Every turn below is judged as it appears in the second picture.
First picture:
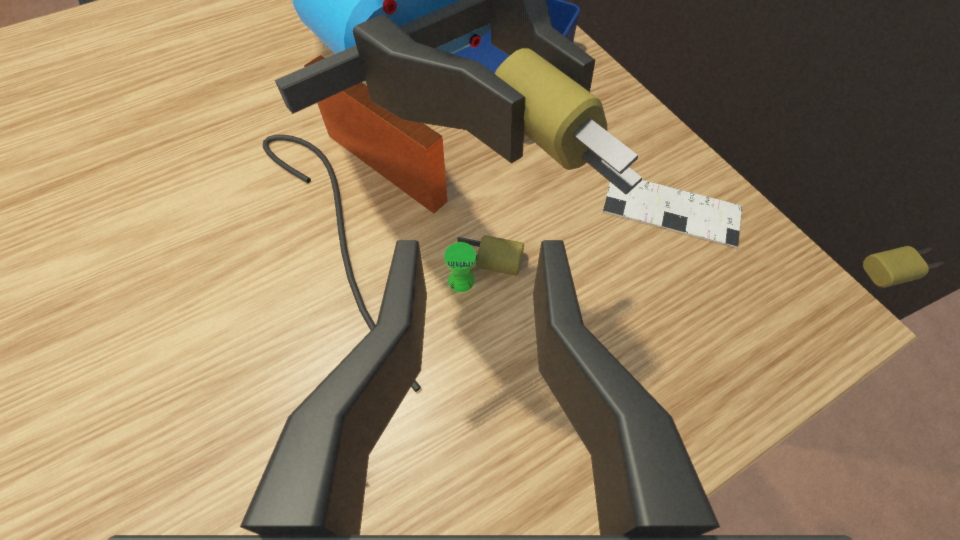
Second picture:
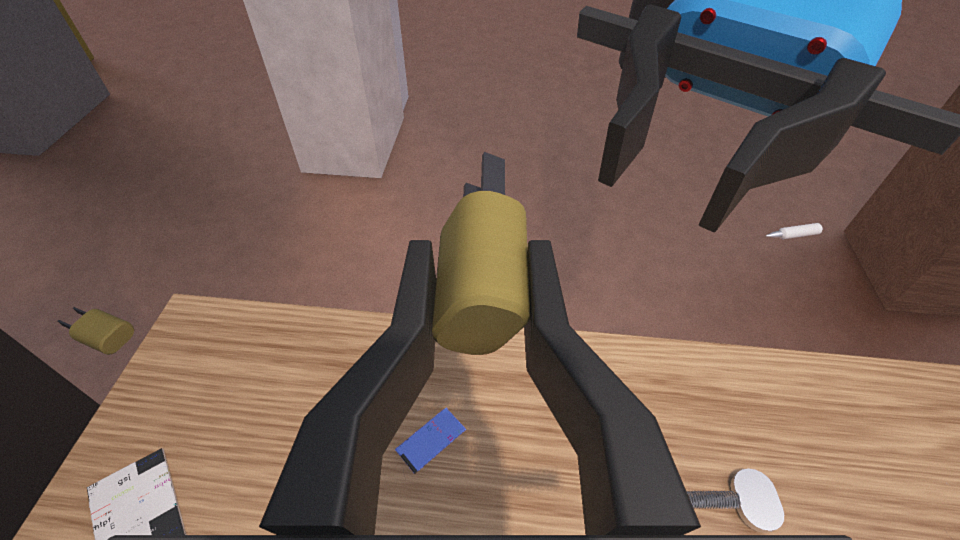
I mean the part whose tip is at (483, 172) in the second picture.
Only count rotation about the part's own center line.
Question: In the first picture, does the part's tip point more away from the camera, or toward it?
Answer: toward
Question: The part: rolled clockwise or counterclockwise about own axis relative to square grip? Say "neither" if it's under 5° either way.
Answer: clockwise
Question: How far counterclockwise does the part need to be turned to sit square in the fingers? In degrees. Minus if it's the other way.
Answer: 25
